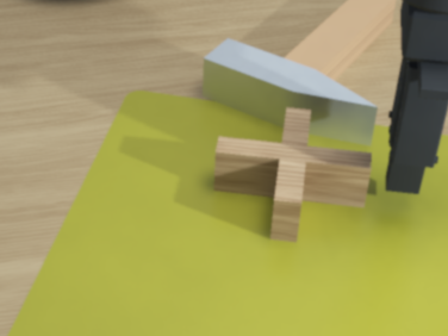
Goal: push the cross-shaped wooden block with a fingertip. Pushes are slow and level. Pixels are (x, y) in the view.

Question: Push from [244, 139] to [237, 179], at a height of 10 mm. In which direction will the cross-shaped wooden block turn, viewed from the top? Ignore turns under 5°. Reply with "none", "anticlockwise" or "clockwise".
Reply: anticlockwise
